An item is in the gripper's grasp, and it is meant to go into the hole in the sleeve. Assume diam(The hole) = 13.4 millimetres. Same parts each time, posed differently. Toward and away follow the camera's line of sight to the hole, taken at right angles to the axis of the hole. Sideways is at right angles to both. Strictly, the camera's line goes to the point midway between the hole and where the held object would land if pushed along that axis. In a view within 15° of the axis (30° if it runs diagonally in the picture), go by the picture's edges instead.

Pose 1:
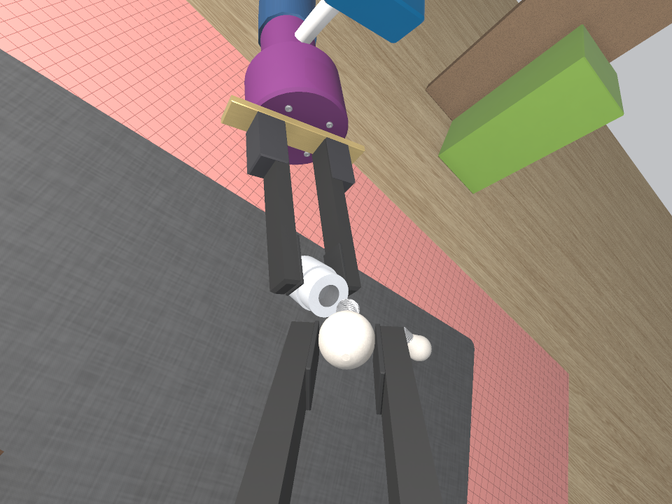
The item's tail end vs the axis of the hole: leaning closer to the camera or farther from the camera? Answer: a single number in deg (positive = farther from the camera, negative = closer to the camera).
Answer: -23
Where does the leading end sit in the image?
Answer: [347, 308]
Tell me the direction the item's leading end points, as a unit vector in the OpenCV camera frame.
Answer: [0.05, -0.36, 0.93]

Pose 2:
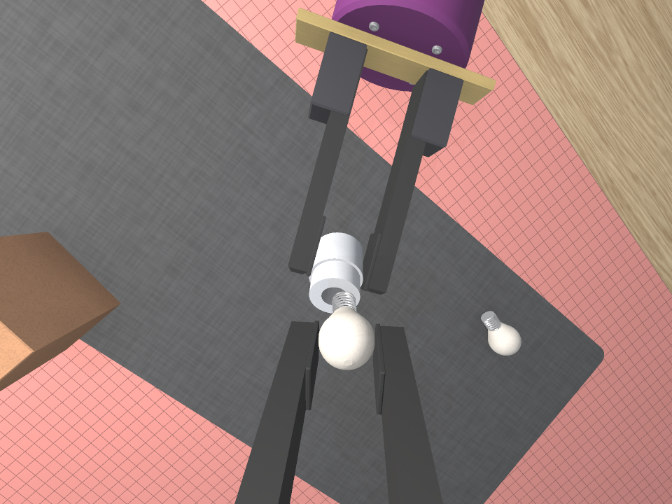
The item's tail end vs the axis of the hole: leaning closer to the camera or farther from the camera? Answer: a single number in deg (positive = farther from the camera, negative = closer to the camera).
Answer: -6
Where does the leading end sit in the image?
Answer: [343, 299]
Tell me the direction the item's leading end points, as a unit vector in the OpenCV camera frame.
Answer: [-0.03, -0.55, 0.84]

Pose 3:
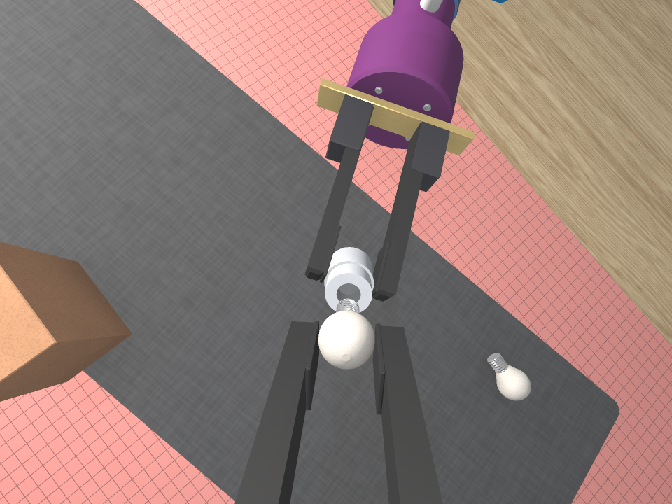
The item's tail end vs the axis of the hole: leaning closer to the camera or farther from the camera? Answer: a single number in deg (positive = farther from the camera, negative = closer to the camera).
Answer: 0
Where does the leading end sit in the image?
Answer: [347, 308]
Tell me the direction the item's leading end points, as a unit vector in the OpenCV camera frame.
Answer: [0.05, -0.37, 0.93]

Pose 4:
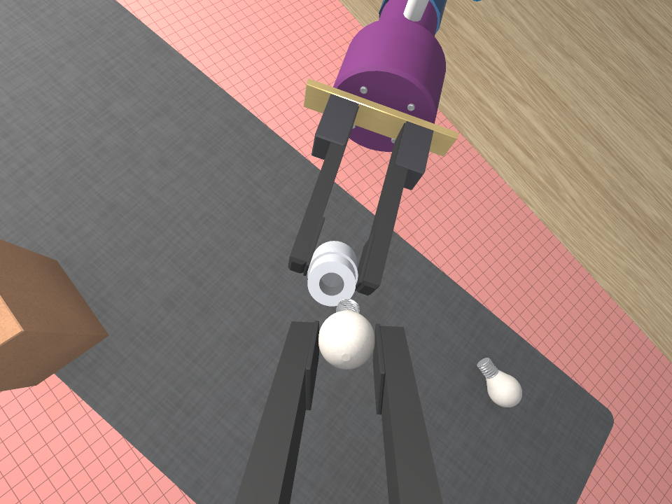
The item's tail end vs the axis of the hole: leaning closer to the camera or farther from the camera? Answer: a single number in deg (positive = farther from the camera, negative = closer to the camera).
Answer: 4
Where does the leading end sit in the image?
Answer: [347, 308]
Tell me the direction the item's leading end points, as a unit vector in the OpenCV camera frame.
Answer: [0.05, -0.36, 0.93]

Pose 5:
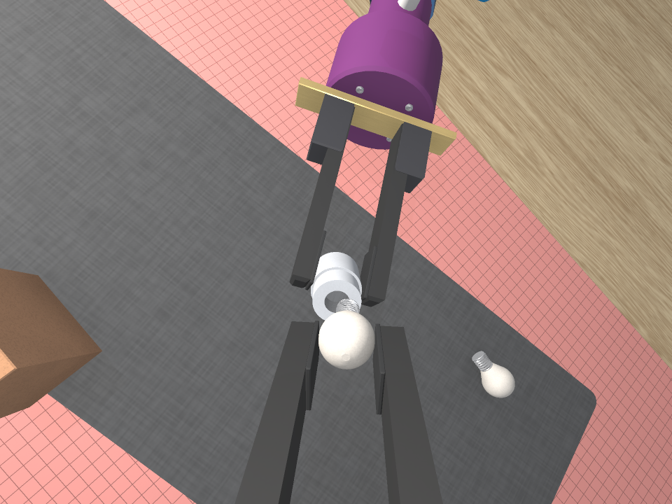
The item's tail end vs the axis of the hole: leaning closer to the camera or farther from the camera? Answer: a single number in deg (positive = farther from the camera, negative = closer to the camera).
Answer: -1
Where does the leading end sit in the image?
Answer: [347, 308]
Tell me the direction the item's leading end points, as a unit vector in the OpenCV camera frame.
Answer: [0.05, -0.36, 0.93]

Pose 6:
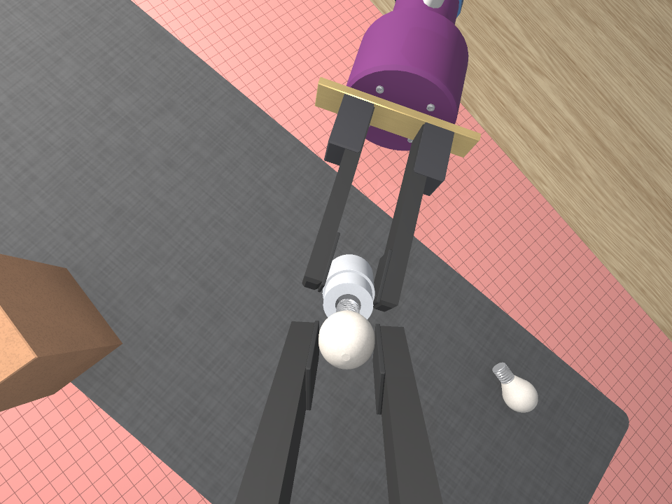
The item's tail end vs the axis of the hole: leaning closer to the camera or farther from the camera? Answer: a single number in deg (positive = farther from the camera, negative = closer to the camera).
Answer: 0
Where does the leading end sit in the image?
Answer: [347, 308]
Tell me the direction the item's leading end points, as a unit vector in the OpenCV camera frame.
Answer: [0.05, -0.36, 0.93]

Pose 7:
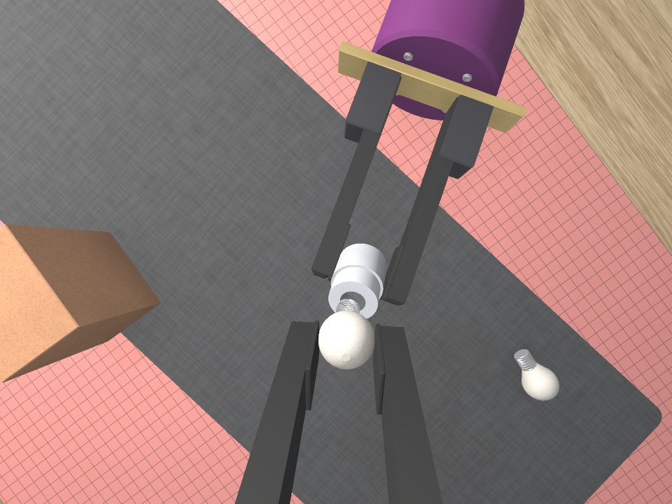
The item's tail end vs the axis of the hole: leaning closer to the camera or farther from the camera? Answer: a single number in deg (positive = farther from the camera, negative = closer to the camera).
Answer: -12
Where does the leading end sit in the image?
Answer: [347, 308]
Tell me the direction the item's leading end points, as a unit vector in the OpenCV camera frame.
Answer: [0.05, -0.36, 0.93]

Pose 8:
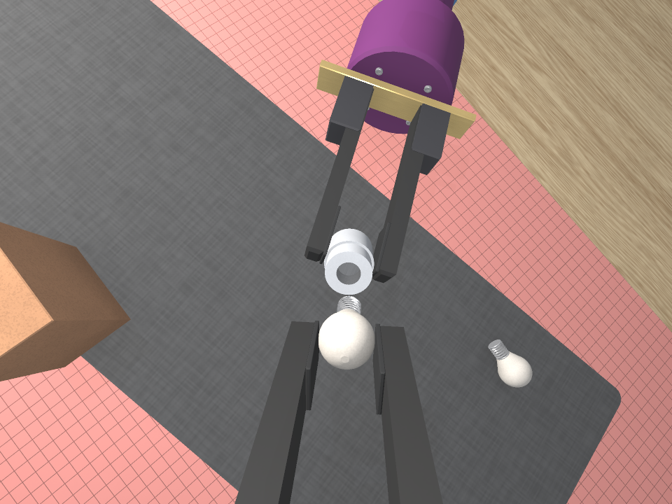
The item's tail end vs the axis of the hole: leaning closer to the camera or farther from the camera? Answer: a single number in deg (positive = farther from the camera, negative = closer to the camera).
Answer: 4
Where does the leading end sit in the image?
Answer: [349, 305]
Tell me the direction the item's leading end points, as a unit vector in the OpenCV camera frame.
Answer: [0.08, -0.43, 0.90]
